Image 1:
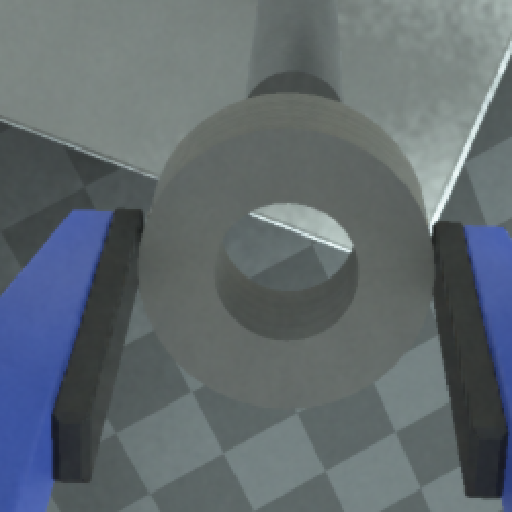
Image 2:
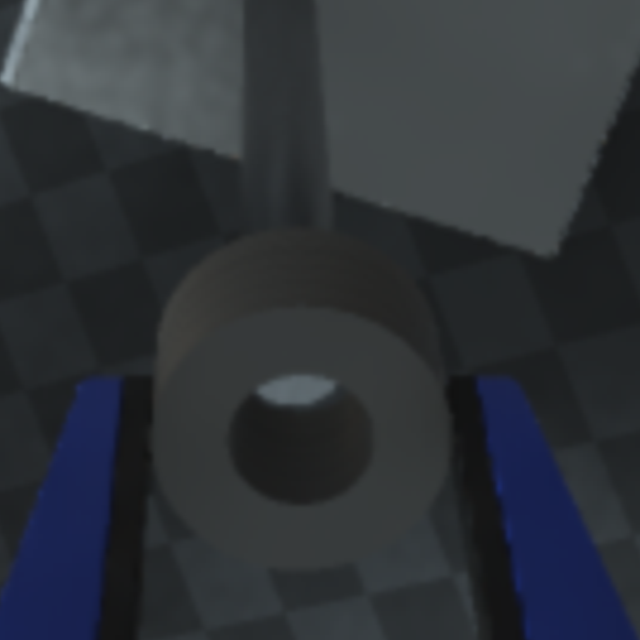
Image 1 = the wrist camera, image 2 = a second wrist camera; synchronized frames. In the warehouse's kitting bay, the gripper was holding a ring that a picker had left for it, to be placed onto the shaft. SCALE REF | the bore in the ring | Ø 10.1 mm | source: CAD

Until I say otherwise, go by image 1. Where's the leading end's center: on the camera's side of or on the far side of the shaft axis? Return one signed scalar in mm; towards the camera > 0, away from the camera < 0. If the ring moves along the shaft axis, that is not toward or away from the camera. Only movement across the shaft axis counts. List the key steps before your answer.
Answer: Image 1: leading end at (288, 227), shaft at (293, 121)
Image 2: leading end at (297, 352), shaft at (293, 359)
Let g be the gap along the axis, d the offset away from image 1's camera, and s the offset to the right in image 1
s ≈ -0.1 mm
In image 1 it looks 7.8 mm out along the axis: 0.25 g + 0.97 d = 7.8
In image 2 it looks -0.5 mm out along the axis: 0.56 g - 0.83 d - 0.03 s = -0.5
Solving: g = 8.0 mm, d = 6.0 mm
=> -6.0

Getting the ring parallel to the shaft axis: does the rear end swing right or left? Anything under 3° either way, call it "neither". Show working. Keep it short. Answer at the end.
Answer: Leading end at (288, 227)
10 mm back along its center line: (286, 271)
If it were straight, that would be at (286, 271)
The difference has a component of 0.0 px right
At about 14.42 px/mm, that's 0.0 / 14.42 = 0.0 mm
Its rear end leans asin(0.0 / 10) = 0° that way
=> neither

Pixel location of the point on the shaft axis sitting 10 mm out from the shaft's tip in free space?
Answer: (292, 156)

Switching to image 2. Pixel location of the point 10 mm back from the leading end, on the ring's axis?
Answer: (301, 438)

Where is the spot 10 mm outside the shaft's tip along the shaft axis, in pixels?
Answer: (296, 441)

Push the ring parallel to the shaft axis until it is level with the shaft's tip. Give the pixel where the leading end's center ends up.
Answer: (294, 290)

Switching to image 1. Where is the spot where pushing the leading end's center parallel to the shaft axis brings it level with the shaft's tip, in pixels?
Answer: (289, 196)
